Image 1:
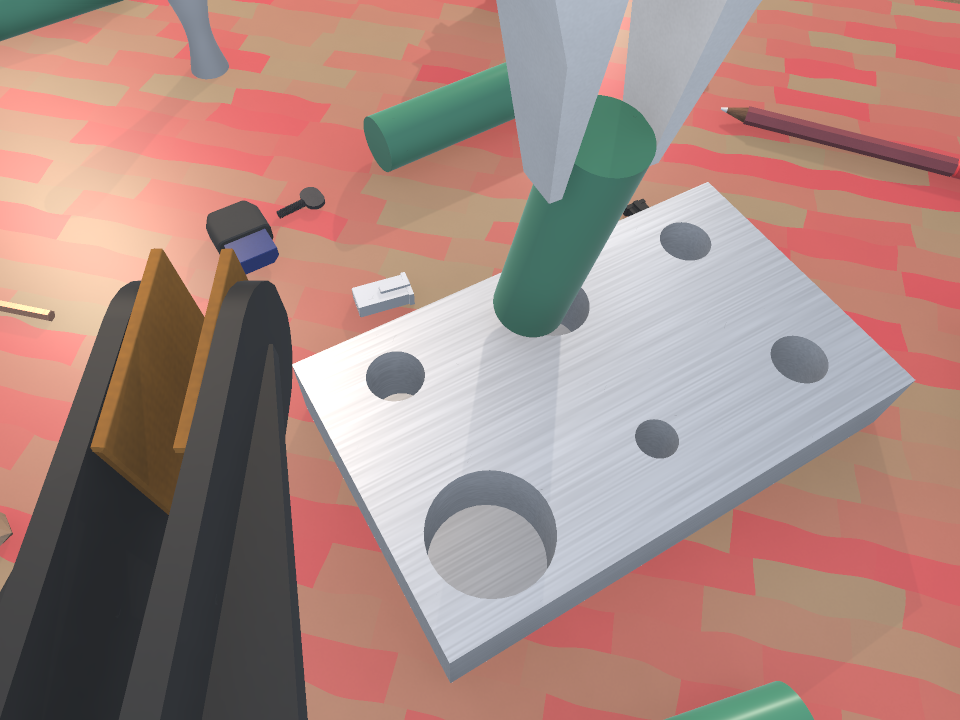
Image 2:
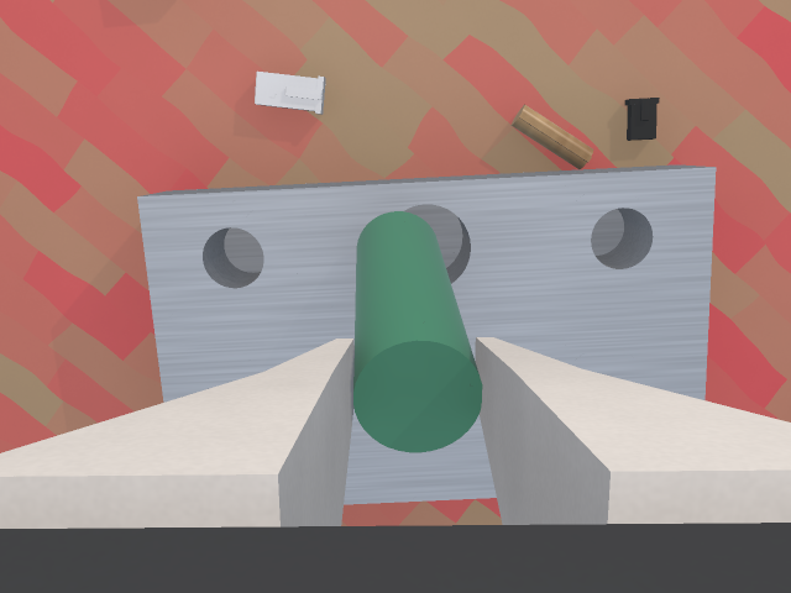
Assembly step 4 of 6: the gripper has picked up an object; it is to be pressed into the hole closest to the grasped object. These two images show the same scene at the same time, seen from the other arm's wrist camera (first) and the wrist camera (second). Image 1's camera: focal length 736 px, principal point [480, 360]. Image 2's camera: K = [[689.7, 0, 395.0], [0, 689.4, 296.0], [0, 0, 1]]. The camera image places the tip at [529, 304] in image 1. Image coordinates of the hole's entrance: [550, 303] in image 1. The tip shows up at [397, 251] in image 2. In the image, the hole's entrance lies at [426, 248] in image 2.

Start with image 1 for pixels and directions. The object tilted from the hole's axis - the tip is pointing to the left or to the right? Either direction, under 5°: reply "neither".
left
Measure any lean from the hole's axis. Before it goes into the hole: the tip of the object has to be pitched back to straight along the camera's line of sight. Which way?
Toward the lens
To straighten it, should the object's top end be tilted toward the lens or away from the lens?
Away from the lens, 7 degrees.
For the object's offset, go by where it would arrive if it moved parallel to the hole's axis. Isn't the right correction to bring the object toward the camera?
No
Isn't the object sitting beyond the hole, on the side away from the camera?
No
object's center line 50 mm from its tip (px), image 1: [565, 225]
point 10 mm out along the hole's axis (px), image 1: [553, 286]
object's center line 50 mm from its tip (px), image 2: [406, 316]
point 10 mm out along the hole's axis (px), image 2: [428, 253]
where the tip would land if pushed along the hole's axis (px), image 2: [397, 248]
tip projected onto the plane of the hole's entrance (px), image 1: [528, 313]
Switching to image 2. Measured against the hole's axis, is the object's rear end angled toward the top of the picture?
no
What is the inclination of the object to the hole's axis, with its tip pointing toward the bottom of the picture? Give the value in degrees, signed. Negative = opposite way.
-11
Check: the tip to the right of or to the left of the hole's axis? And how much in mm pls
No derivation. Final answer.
left, 9.6 mm
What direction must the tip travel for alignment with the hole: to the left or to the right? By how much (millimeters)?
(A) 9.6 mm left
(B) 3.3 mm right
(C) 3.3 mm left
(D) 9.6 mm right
D
